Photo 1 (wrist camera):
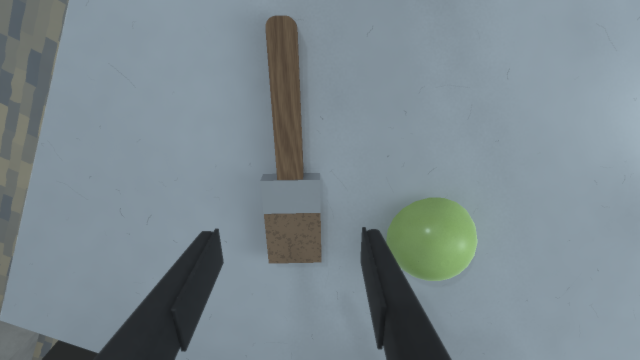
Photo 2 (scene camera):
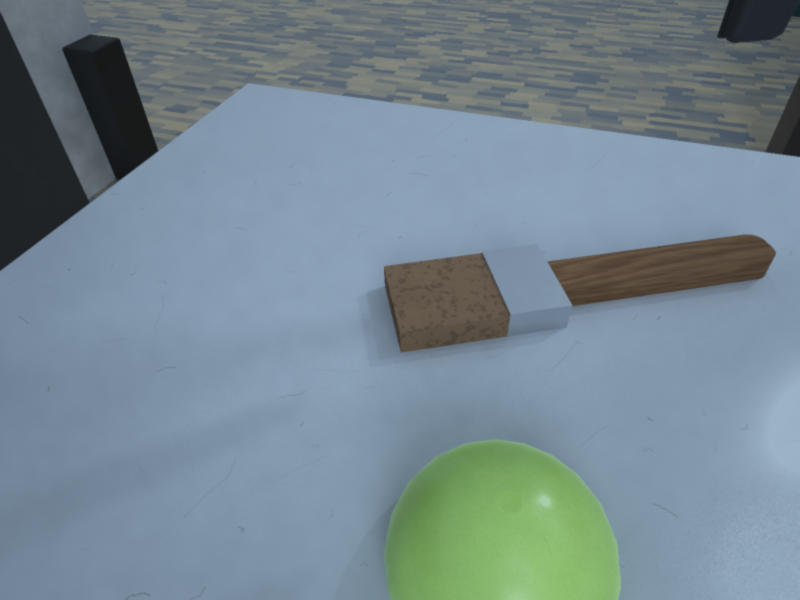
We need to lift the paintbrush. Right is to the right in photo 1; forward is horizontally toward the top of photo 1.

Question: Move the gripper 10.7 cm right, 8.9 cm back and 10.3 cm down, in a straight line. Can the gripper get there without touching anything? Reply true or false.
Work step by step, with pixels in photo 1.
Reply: Path of the gripper's tip: (291, 245) to (445, 264)
Height above the table: 12.1 cm to 1.8 cm
After 16.3 cm, a finger hits the dome at (407, 258).
Answer: false

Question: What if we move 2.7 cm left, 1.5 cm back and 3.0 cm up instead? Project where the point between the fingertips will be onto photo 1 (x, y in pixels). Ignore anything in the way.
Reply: (192, 348)

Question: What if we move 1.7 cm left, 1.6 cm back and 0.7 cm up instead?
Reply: (244, 295)
